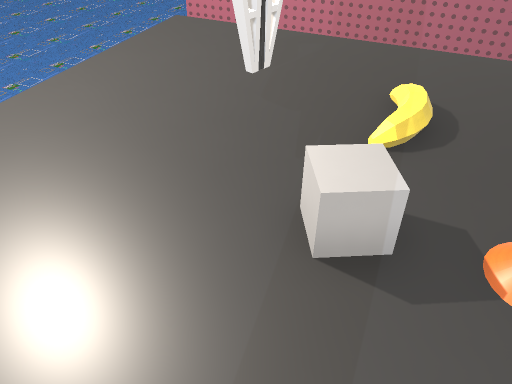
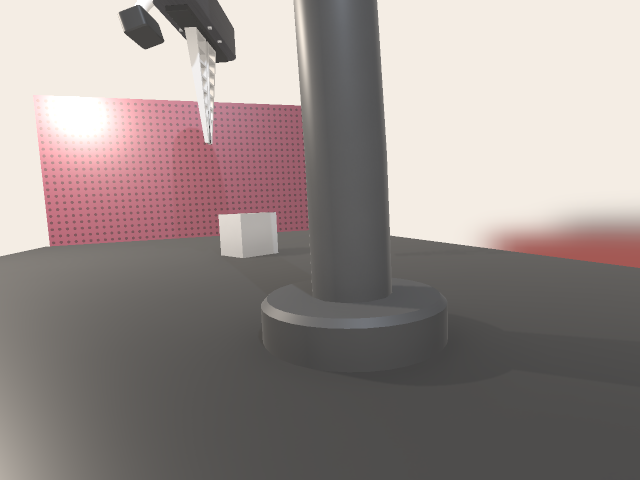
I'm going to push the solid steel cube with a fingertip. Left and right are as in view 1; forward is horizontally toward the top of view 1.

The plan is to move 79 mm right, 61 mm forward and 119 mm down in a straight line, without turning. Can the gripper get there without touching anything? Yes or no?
No
